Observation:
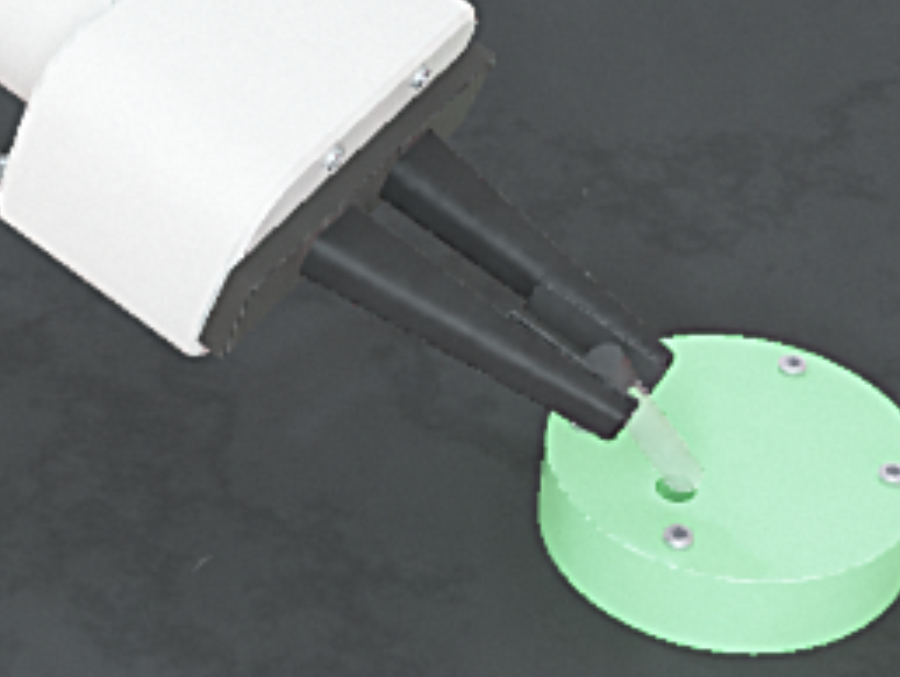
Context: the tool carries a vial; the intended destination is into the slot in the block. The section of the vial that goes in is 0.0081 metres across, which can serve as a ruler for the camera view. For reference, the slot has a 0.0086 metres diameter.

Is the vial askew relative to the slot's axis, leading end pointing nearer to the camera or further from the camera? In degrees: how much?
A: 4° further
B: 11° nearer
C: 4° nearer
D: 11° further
D

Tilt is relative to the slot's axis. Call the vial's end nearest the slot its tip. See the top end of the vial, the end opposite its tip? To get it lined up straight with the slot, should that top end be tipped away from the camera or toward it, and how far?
Away from the camera, 11 degrees.

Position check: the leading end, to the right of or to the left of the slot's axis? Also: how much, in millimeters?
right, 3.0 mm

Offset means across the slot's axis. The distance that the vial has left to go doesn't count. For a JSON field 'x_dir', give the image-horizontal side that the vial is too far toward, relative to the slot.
right

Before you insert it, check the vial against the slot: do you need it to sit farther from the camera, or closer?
Farther

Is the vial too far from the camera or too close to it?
Too close to the camera, by 8.0 mm.

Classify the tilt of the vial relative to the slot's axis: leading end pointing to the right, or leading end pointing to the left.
right

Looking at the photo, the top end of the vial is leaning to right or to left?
left
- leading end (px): (691, 484)
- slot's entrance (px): (676, 488)
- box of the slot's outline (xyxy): [655, 475, 696, 502]
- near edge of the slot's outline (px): (674, 501)
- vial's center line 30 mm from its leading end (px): (621, 391)
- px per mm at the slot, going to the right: 4.8
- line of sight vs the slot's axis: 50°
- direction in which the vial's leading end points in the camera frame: [0.52, 0.62, 0.58]

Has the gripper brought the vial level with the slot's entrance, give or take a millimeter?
no
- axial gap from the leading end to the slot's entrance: 8.5 mm
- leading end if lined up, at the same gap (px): (681, 457)
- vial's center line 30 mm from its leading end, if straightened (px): (710, 368)
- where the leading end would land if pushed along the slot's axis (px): (686, 515)
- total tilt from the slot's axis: 35°
